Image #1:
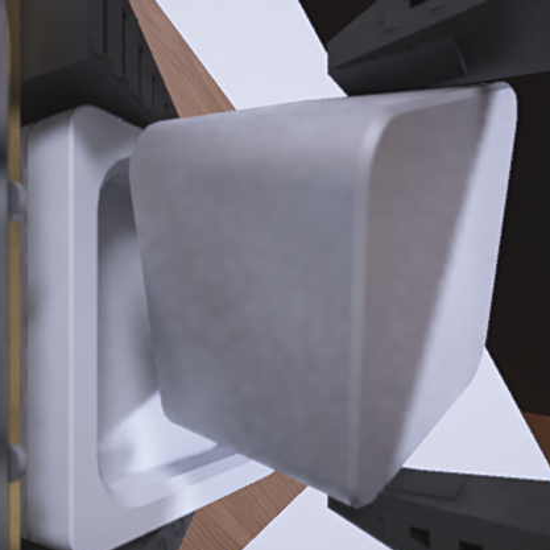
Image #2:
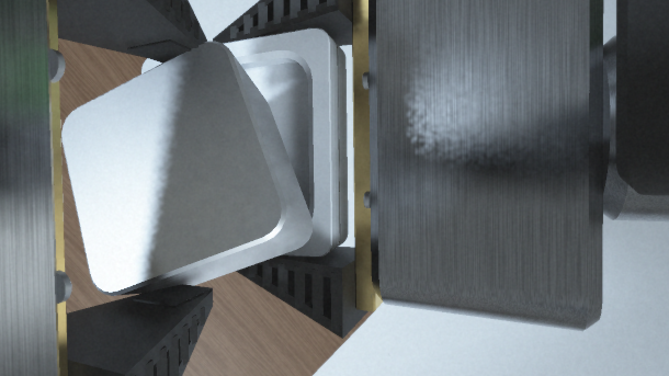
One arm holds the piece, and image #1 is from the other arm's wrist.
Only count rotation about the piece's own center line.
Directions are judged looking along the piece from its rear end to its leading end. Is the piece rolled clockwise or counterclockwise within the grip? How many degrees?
22° counterclockwise
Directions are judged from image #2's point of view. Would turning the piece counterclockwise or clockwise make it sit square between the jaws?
Clockwise
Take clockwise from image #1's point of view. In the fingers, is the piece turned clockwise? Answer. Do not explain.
No
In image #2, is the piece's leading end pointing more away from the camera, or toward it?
Away
